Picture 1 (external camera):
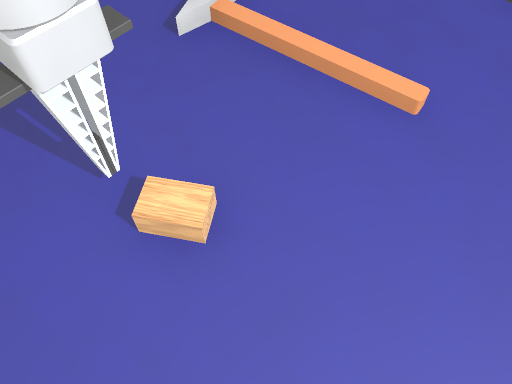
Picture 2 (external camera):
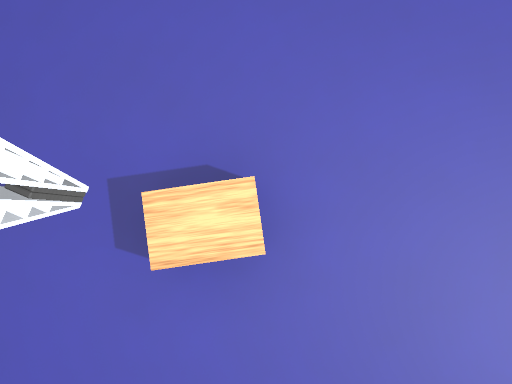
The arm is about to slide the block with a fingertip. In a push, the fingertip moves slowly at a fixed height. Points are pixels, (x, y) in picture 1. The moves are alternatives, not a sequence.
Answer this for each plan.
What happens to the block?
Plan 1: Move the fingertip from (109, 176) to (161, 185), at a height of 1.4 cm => It slides, and turns clockwise by about 20° (seen from above).
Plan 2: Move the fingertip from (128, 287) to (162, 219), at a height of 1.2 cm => It slides, and turns clockwise by about 20° (seen from above).
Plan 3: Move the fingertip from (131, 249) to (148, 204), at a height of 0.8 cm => It slides, and turns clockwise by about 40° (seen from above).
